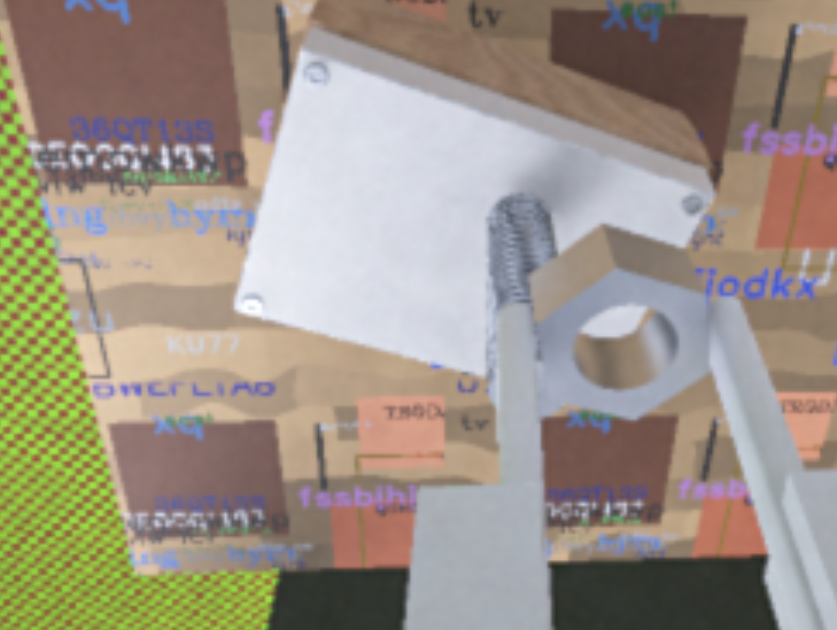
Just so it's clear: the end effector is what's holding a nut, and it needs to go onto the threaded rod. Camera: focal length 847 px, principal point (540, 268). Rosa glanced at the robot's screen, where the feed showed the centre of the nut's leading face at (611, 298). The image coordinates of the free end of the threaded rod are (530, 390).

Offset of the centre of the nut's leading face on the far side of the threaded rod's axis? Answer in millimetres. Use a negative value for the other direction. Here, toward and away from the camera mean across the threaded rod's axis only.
-25.4
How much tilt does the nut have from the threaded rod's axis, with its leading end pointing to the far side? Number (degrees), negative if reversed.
2
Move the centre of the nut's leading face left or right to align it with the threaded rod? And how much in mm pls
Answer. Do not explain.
left, 19.8 mm
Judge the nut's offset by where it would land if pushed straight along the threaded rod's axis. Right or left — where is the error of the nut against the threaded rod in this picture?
Right
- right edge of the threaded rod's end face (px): (570, 385)
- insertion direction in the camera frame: [-0.05, -0.57, 0.82]
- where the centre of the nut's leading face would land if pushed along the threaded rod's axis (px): (609, 290)
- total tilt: 3 degrees
